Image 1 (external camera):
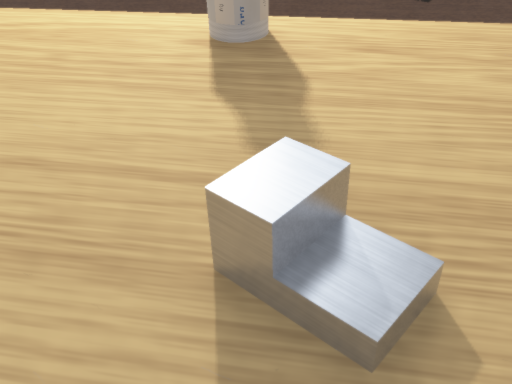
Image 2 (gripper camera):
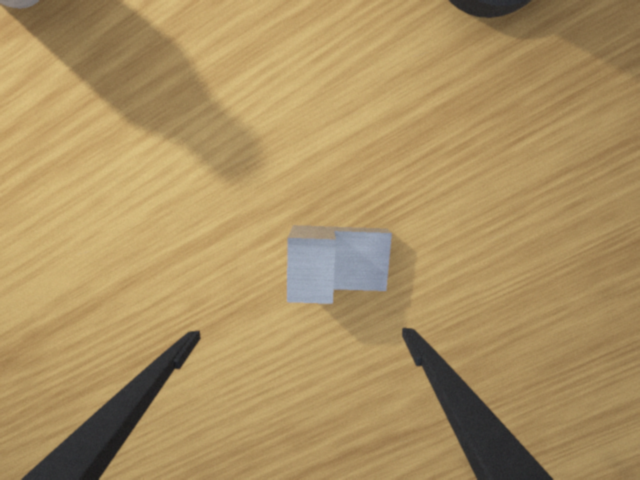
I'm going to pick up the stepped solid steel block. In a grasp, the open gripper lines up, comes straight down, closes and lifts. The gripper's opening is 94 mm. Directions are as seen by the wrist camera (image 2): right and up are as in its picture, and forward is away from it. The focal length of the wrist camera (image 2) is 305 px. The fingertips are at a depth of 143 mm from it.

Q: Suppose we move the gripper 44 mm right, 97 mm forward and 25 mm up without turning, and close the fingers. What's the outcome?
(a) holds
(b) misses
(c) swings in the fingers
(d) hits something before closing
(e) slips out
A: d

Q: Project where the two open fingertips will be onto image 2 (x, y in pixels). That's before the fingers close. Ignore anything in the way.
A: (304, 264) and (424, 262)

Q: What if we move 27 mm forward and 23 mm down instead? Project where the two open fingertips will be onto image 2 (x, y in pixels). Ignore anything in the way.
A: (219, 360) and (388, 358)

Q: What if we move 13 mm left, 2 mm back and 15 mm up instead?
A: (171, 303) and (375, 300)
